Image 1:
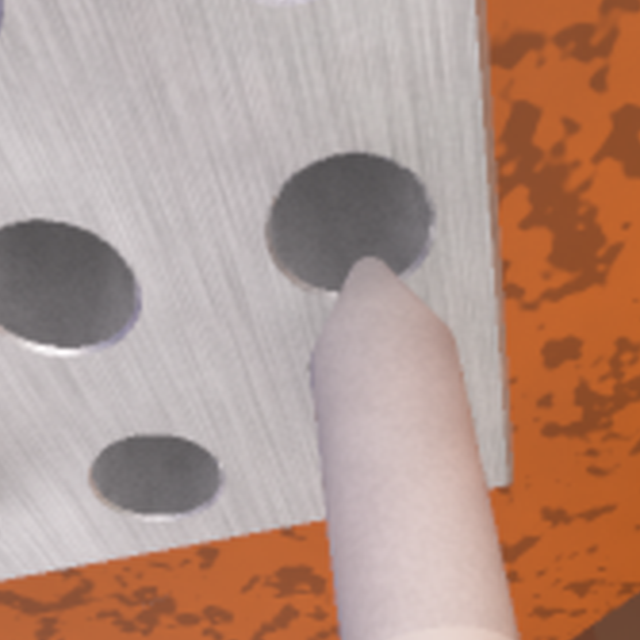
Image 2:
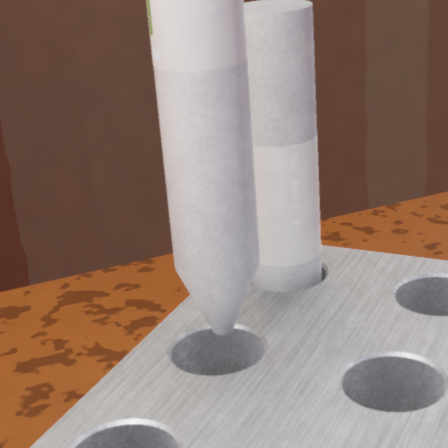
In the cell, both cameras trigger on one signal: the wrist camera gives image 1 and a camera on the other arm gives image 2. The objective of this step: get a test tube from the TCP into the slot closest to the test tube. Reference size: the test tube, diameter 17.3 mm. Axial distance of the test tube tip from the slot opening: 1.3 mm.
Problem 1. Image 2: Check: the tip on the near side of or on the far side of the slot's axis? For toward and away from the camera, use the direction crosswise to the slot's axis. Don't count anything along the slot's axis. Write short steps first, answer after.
Image 2: tip at [223, 329], slot at [217, 348]
Image 1: tip at [368, 271], slot at [351, 231]
Let g be the gap along the axis, d the offset away from image 2's camera, and s the offset to the right in image 2
s ≈ 1.4 mm
In image 2 it looks 3.7 mm out along the axis: 0.86 g + 0.51 d = 3.7
In image 1 it looks 1.3 mm across the axis (right is positive): 0.51 d - 0.86 s = 1.3
Solving: g = 1.4 mm, d = 4.9 mm
So: Far side
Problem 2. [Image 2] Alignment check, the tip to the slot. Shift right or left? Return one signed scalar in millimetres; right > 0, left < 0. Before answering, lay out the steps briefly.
Tip at [223, 329], slot at [217, 348]
Gap along the axis ≈ 1.3 mm
Pushed straight in, it lands at [223, 335]
Its miss has a component of 7.0 px right
Scale that way ≈ 4.84 px/mm
Offset = 7.0 / 4.84 = 1.4 mm
So: -1.4
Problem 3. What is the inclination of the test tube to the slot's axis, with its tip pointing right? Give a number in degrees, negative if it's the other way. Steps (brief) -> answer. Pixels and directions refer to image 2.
Tip at [223, 329]
50 mm back along its center line: [203, 96]
If it were straight, that would be at [203, 96]
The difference has a component of 0.0 px right
At about 5.35 px/mm, that's 0.0 / 5.35 = 0.0 mm
Its back end leans asin(0.0 / 50) = 0° that way
So: 0
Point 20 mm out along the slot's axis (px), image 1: [370, 352]
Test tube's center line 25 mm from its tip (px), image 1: [393, 425]
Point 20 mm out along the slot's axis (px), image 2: [209, 259]
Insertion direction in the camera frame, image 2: [0.07, 0.92, 0.39]
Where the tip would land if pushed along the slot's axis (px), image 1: [367, 264]
